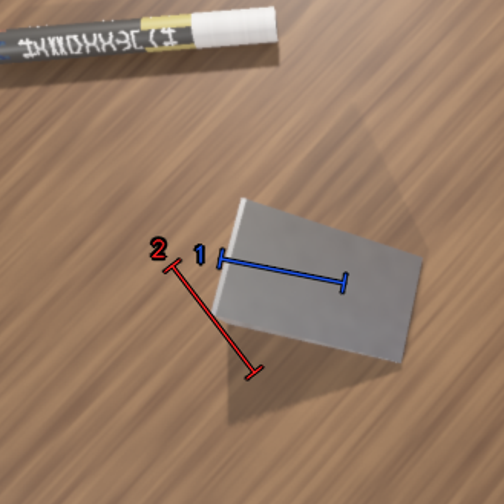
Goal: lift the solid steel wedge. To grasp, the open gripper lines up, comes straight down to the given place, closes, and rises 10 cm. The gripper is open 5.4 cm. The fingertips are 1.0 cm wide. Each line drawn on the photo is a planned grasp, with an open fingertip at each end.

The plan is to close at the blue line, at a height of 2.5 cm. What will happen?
It slips out of the fingers as they lift.
